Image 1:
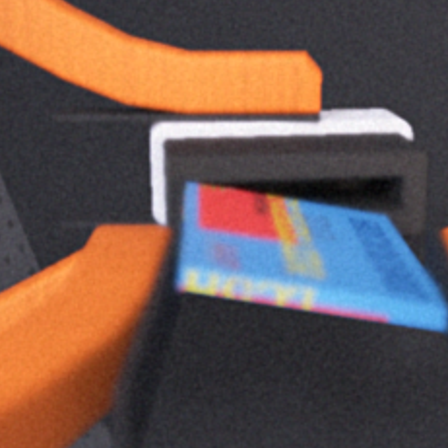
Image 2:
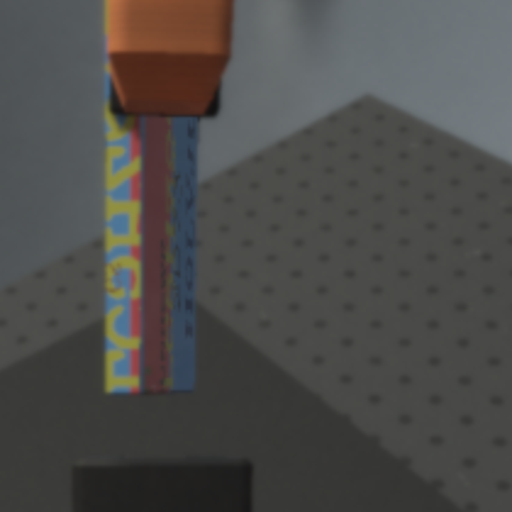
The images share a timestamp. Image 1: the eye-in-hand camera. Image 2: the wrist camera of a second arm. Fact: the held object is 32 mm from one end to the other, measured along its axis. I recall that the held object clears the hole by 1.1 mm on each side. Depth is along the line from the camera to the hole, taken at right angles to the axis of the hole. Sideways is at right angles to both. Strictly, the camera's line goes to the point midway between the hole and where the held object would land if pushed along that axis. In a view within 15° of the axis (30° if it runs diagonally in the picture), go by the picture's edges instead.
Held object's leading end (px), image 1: [285, 207]
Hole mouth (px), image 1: [299, 198]
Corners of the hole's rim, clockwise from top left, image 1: [192, 185], [403, 178], [401, 211], [193, 219]
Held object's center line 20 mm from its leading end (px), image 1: [302, 258]
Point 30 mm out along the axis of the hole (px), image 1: [347, 276]
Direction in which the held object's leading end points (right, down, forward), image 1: [-0.06, -0.28, 0.96]
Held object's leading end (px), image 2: [156, 393]
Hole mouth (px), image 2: [156, 456]
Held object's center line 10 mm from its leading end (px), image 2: [156, 246]
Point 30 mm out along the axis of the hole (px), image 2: [159, 20]
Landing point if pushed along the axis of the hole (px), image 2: [155, 456]
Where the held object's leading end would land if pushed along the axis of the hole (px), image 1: [280, 198]
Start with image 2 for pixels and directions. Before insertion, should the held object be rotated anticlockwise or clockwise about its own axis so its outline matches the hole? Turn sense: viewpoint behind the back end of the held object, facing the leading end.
Anticlockwise
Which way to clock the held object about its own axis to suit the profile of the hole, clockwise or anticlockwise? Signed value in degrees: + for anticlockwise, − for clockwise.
11.1
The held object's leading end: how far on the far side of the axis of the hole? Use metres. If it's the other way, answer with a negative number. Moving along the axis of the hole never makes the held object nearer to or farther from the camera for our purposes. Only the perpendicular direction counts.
-0.0023
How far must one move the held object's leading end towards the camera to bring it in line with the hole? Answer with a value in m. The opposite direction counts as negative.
-0.0023
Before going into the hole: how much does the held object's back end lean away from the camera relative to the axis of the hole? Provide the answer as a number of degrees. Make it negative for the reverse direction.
-3.0
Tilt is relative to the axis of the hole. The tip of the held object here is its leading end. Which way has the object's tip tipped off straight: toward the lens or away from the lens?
Away from the lens, by 3.0°.
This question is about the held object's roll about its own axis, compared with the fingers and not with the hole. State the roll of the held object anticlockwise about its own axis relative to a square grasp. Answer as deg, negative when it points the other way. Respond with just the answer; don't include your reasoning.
-10.9
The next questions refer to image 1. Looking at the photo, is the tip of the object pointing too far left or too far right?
It's pointing too far right.
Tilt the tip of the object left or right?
Left
